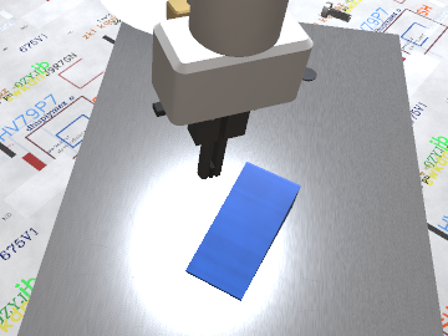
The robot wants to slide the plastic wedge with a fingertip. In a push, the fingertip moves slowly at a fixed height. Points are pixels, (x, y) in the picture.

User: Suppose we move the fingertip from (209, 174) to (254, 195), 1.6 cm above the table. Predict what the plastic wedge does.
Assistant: It slides, and turns clockwise by about 20° (seen from above).

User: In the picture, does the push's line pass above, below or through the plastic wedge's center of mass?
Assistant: Above it

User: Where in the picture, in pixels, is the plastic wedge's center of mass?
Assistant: (250, 218)

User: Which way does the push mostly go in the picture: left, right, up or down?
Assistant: right
